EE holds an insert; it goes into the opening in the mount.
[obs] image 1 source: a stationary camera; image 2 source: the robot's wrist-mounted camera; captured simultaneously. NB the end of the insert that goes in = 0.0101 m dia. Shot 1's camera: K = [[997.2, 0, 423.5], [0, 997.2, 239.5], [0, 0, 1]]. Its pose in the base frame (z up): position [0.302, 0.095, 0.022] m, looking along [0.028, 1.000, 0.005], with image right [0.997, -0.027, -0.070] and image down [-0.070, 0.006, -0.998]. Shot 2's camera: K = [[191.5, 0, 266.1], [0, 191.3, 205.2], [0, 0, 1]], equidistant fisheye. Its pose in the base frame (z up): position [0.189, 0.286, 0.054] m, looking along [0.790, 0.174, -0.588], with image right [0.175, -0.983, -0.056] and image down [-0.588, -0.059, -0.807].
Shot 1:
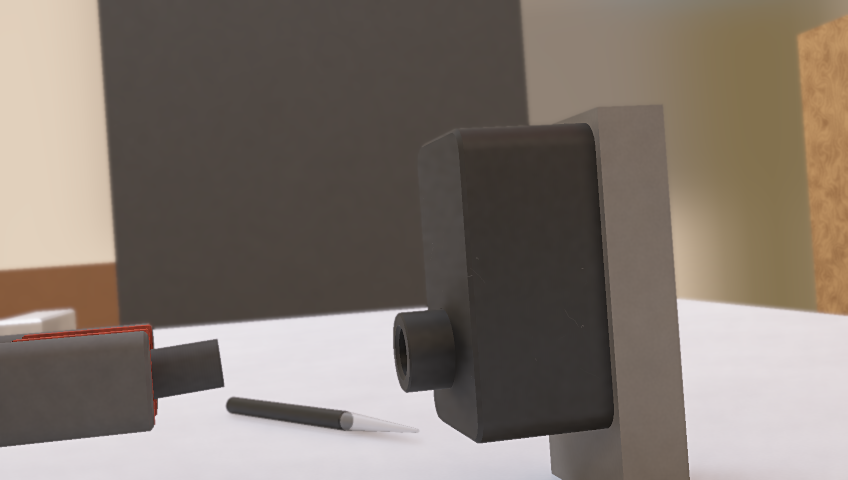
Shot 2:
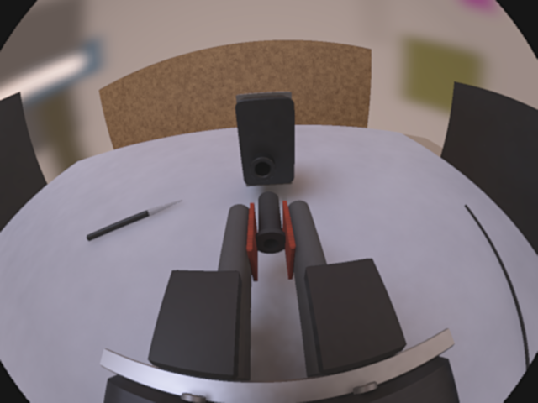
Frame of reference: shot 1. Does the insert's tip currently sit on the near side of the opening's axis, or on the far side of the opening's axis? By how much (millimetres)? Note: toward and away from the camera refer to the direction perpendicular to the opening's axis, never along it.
3 mm to the near side
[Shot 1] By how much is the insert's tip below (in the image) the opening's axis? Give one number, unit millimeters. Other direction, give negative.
-1
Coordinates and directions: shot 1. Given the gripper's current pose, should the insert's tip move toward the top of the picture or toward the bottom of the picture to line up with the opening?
down
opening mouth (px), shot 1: [400, 352]
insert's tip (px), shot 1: [221, 362]
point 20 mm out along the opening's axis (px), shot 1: [308, 361]
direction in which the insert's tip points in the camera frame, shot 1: [0.96, -0.14, 0.22]
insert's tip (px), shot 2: [268, 199]
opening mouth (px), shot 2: [262, 169]
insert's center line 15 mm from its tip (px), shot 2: [269, 221]
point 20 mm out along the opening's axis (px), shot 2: [262, 184]
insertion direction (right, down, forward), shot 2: [-0.03, -0.59, 0.81]
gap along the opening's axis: 38 mm
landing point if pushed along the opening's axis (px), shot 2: [266, 167]
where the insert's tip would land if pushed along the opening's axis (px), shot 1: [402, 345]
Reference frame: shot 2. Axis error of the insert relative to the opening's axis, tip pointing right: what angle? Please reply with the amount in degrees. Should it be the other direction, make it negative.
0
